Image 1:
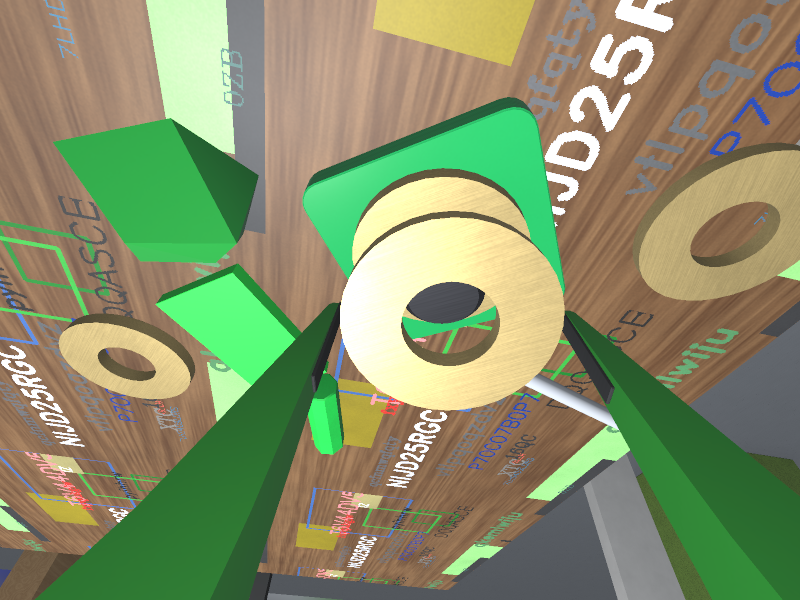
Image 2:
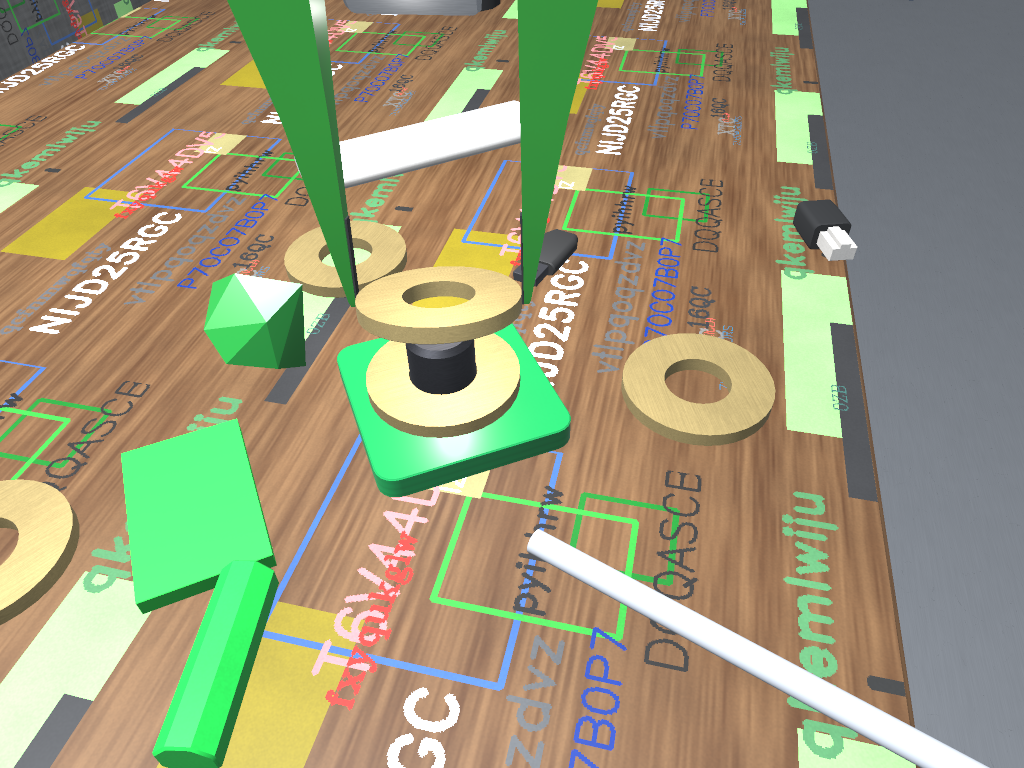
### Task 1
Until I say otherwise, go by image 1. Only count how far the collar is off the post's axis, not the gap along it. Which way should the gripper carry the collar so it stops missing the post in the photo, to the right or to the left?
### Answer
It should carry it to the left.
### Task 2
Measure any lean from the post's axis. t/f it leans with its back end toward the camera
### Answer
true
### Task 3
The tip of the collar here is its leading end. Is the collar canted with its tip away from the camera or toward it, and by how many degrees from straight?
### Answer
Tip away from the camera, 15°
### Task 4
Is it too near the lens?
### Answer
Yes
